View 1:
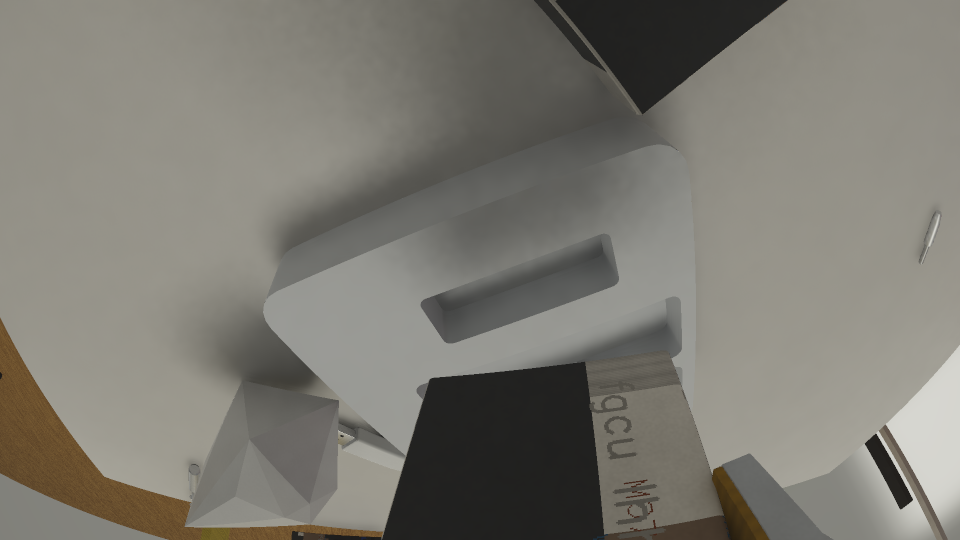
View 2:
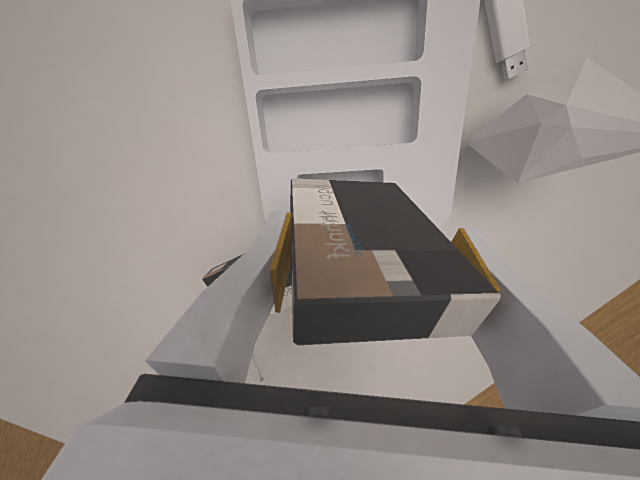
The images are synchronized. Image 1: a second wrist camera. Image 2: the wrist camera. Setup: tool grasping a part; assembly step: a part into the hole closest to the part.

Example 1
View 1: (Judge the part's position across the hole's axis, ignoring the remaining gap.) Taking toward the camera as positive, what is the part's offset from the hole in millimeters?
-0.9 mm
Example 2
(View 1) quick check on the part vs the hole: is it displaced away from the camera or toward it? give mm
away from the camera, 0.9 mm
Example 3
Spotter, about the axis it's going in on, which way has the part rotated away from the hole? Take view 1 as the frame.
Clockwise
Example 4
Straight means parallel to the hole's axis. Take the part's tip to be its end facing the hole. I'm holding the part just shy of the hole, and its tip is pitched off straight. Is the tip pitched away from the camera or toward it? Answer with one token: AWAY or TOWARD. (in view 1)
AWAY
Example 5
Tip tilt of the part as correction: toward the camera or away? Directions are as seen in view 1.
As correction, the tip should be tilted 14° toward the camera.
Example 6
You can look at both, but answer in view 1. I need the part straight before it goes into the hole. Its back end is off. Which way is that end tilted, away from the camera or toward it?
Toward the camera.
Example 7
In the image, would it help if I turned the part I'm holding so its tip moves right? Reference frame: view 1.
No
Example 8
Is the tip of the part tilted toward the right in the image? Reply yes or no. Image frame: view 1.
yes
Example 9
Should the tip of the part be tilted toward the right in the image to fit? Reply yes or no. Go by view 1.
no
